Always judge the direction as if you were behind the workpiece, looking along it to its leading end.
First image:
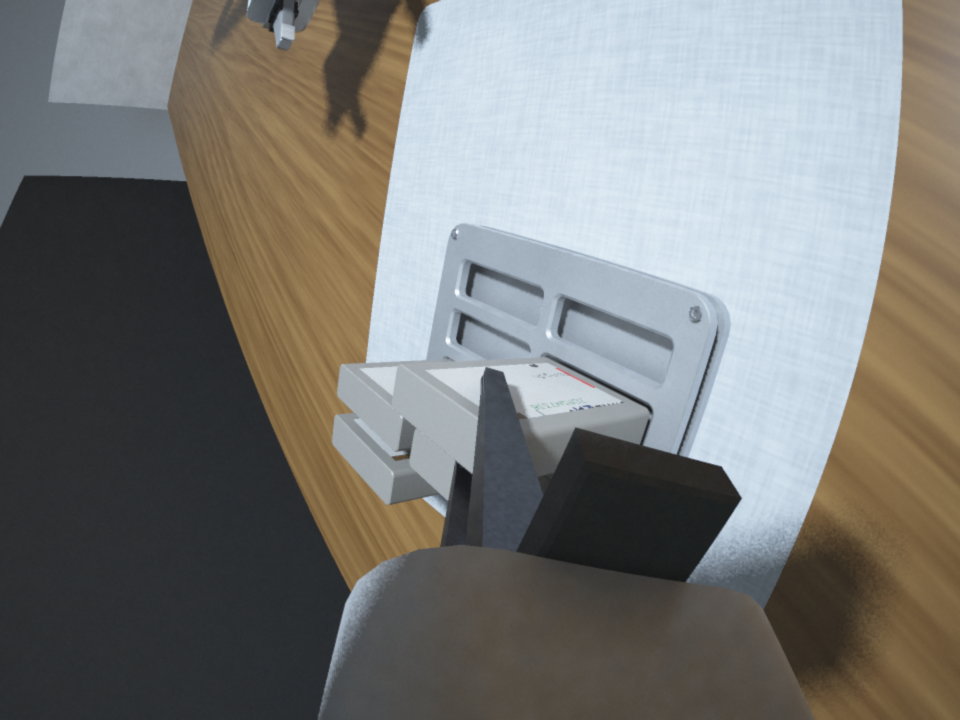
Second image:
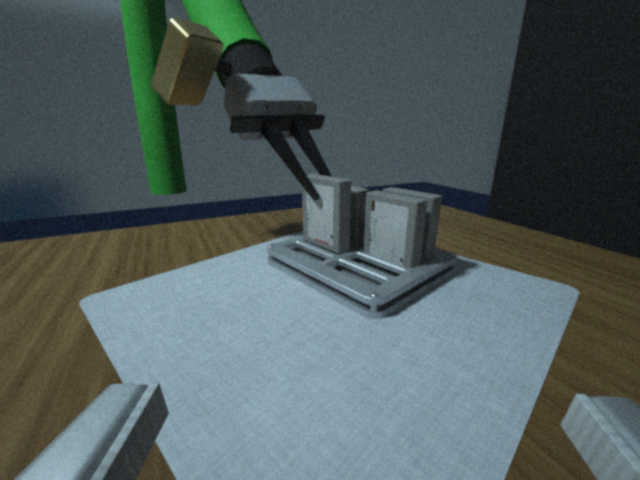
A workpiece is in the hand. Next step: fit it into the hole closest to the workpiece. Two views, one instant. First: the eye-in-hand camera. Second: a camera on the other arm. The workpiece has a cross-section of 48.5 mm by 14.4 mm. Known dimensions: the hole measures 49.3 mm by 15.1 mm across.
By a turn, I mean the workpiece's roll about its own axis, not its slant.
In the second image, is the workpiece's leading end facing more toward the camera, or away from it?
Away
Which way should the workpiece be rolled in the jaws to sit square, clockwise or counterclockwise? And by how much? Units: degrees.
8.4° clockwise
